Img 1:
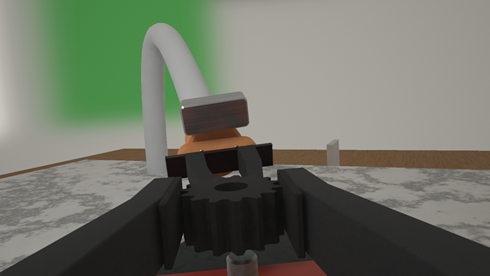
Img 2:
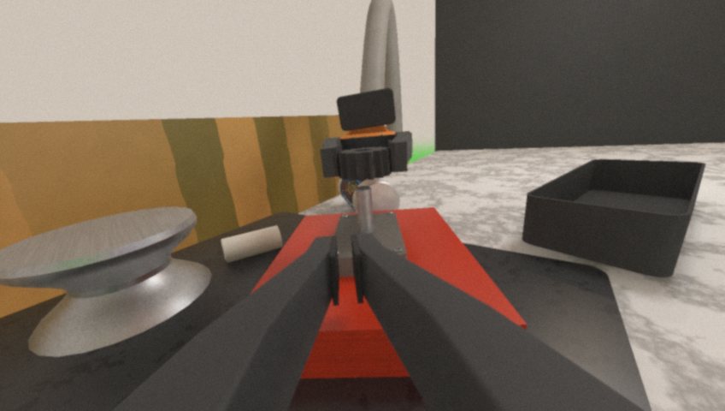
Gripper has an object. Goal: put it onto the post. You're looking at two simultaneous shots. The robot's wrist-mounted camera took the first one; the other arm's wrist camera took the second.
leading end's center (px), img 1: [234, 233]
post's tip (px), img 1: [241, 254]
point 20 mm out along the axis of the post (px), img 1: [238, 206]
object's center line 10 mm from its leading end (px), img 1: [232, 208]
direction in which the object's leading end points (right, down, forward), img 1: [0.06, 0.99, 0.11]
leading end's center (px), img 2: [365, 175]
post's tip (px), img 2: [363, 187]
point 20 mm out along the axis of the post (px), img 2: [361, 161]
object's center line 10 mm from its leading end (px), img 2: [364, 162]
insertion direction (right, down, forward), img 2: [0.09, 0.95, 0.30]
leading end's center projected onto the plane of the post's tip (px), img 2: [366, 187]
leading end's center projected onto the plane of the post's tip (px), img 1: [235, 255]

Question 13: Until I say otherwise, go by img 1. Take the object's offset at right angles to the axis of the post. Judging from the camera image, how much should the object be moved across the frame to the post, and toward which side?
2 mm toward the right
